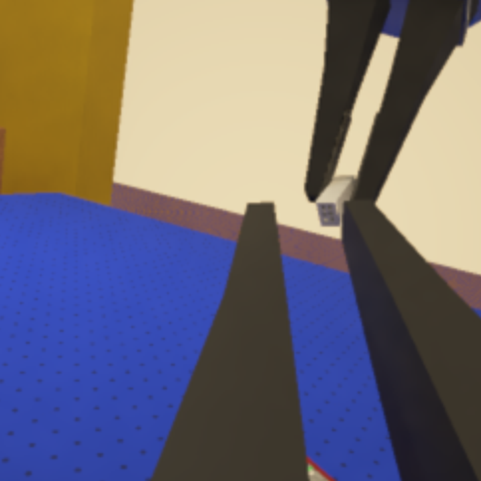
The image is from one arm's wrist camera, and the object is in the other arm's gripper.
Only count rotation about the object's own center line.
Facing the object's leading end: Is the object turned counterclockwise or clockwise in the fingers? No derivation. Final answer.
counterclockwise
